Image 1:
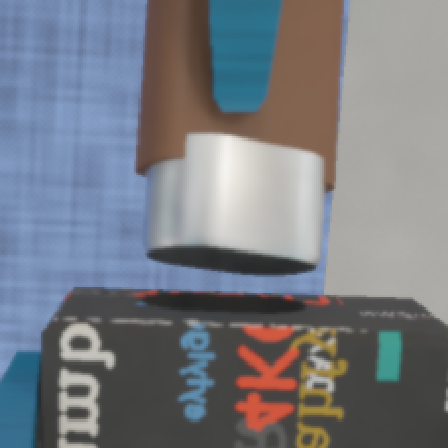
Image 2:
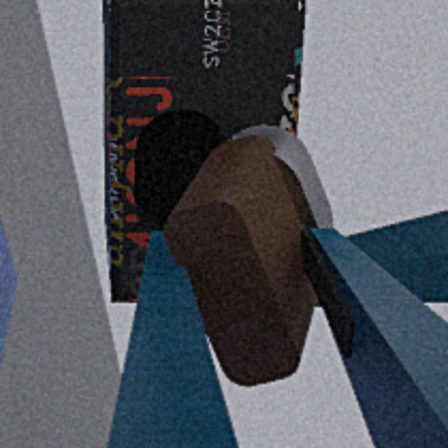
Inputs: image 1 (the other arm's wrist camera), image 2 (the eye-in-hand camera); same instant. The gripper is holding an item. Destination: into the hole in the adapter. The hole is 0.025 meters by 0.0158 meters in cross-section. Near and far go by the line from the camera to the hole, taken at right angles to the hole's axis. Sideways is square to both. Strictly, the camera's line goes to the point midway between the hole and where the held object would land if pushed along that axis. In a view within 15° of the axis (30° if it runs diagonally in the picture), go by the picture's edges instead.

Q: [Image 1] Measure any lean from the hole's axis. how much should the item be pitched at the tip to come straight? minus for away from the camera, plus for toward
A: -18.5°

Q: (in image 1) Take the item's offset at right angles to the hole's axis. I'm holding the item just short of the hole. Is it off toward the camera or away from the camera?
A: It's off toward the camera.

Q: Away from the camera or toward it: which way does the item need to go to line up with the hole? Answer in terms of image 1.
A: away

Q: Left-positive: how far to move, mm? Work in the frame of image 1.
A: 0.9 mm
